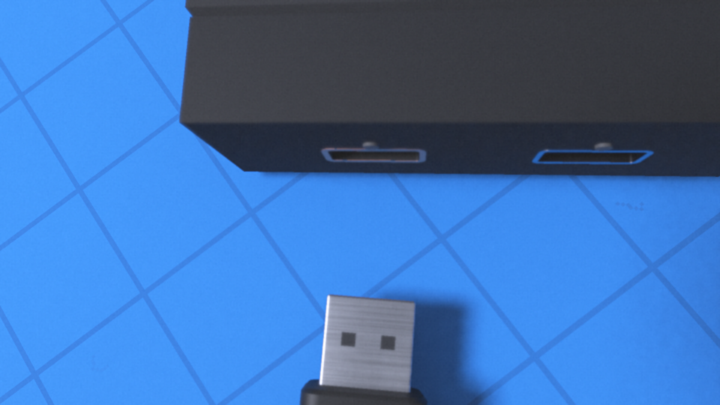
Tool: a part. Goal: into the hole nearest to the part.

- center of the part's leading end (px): [371, 297]
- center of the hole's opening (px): [374, 155]
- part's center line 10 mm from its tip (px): [365, 372]
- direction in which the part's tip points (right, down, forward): [0.08, -0.98, 0.18]
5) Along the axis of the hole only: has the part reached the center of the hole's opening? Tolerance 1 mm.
no
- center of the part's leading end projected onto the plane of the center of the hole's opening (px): [375, 163]
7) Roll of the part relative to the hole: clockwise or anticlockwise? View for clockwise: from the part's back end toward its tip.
clockwise
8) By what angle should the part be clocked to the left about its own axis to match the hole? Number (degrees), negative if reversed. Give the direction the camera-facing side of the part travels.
6.1
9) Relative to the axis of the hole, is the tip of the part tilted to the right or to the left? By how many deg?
right, 2.5°
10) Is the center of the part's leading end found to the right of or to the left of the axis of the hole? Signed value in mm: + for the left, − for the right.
-0.2
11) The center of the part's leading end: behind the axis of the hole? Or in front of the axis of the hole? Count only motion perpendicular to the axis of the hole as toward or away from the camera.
behind
